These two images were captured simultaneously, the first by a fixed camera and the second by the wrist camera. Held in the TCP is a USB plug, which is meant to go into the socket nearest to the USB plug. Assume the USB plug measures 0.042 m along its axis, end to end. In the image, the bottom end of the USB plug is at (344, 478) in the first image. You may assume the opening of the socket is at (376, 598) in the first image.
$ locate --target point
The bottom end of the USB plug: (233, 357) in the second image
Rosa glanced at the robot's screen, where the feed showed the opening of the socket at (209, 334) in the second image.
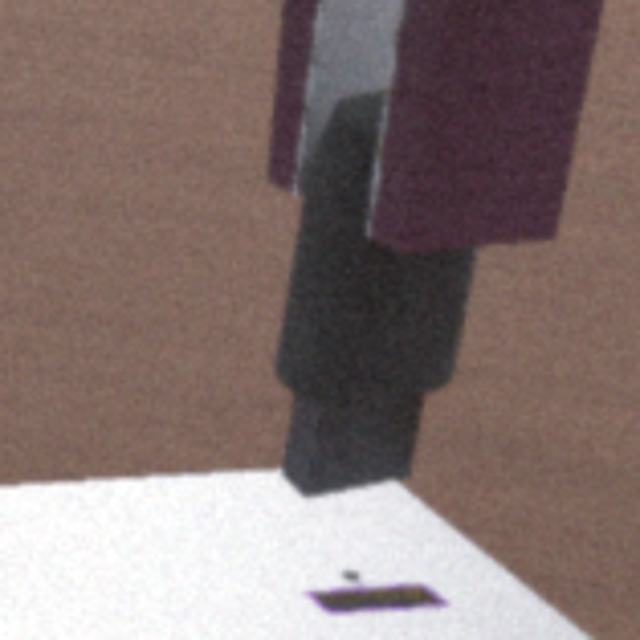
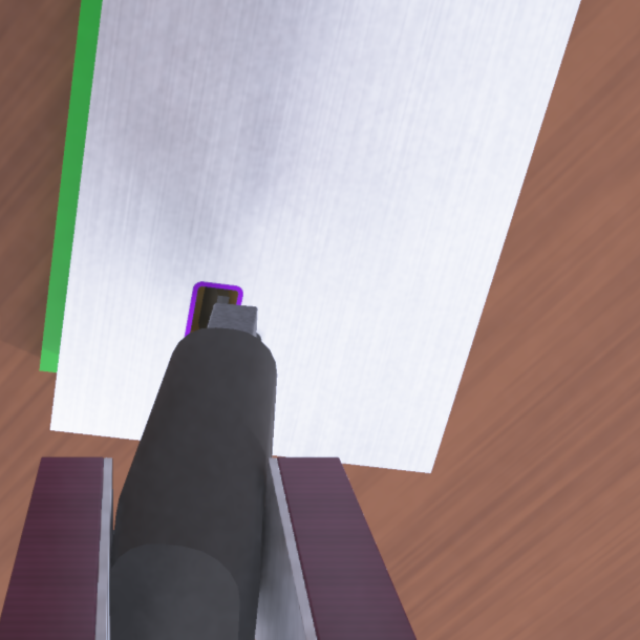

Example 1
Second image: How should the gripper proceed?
Swing the USB plug's rear end 10 degrees right and 7 degrees away from the camera, pivoting on its leading end. Turn it 8 degrees clockwise, as seen from its rear end. Move the USB plug 2 mm left and 4 mm away from the camera. Then push it straight in.
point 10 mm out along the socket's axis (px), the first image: (386, 505)
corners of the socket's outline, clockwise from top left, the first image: (306, 592), (422, 584), (446, 605), (329, 613)
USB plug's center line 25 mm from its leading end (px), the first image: (383, 262)
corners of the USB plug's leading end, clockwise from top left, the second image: (214, 302), (258, 305), (252, 410), (210, 406)
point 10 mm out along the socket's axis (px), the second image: (217, 378)
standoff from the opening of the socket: 13 mm
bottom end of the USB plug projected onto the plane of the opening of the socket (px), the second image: (222, 302)
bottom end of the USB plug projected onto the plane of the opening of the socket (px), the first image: (331, 598)
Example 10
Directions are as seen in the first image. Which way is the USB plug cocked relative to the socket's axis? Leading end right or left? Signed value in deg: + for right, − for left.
-3
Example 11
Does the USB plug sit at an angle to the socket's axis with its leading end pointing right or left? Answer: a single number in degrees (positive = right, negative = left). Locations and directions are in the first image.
-3
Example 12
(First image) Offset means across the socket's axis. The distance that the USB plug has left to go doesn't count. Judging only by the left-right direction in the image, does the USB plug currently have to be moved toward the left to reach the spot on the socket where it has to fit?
No
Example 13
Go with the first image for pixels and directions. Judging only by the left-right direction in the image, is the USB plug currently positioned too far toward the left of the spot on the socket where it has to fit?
Yes
